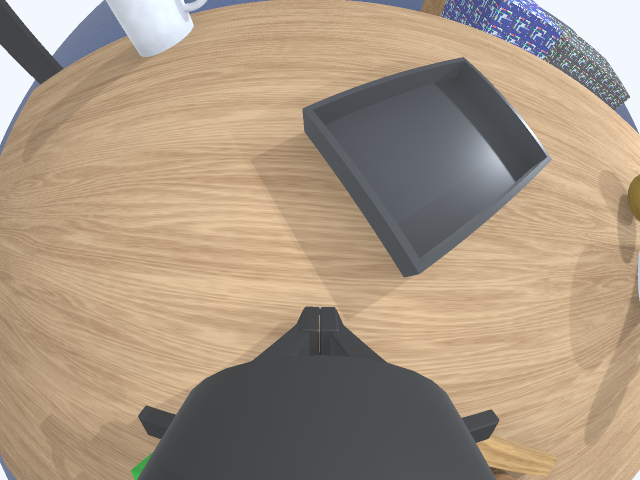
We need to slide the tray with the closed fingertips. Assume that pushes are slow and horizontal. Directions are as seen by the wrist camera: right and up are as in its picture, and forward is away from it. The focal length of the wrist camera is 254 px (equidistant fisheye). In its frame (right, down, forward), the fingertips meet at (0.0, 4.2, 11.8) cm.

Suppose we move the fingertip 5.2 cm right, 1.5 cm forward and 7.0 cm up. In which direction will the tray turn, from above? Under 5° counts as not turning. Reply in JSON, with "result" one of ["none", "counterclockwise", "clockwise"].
{"result": "none"}
